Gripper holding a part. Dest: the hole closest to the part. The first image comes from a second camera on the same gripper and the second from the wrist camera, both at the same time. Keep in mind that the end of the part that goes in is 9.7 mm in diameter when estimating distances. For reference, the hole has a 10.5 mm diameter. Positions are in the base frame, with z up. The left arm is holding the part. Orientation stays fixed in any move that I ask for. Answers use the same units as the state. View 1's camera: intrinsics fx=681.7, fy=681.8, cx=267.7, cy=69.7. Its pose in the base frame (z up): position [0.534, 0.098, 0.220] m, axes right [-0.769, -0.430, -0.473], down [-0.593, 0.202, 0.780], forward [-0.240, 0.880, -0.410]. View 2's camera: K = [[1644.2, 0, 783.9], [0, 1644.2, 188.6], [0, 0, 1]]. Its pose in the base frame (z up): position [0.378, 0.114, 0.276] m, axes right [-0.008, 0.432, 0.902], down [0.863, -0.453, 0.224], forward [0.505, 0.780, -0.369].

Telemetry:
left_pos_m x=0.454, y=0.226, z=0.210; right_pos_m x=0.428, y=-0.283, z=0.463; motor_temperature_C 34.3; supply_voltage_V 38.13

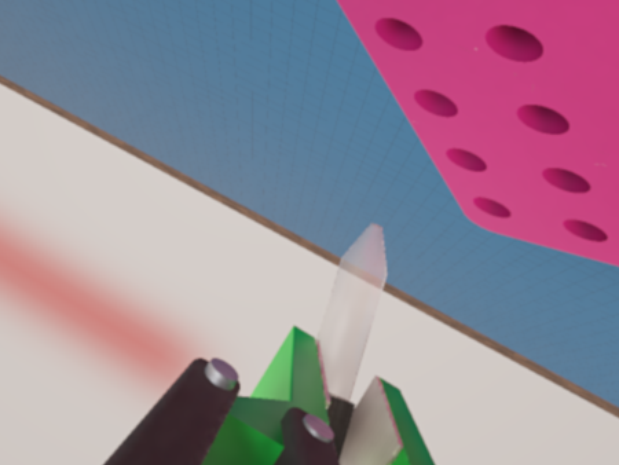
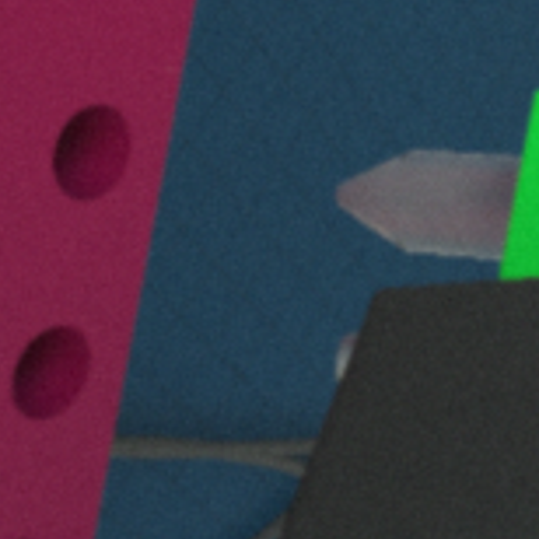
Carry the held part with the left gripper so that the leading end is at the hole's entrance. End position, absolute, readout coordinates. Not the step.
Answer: x=0.455, y=0.223, z=0.179

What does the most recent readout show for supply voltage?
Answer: 38.13 V

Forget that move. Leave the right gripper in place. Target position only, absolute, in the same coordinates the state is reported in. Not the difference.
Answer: x=0.428, y=-0.283, z=0.463
